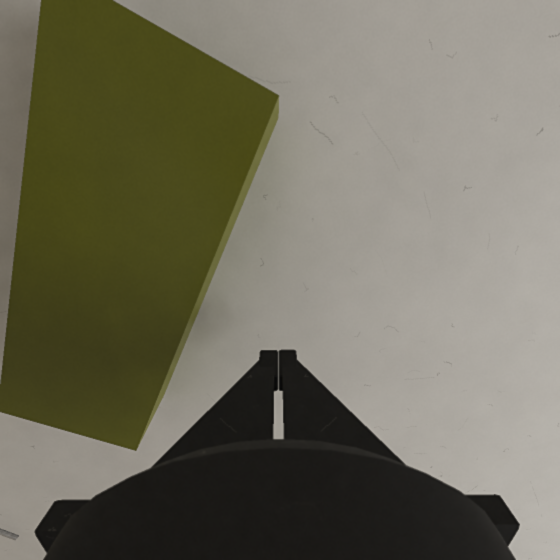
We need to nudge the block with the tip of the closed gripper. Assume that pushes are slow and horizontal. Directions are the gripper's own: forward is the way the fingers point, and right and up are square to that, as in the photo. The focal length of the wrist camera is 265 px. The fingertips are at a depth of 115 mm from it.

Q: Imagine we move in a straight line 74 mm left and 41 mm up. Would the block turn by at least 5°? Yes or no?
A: No
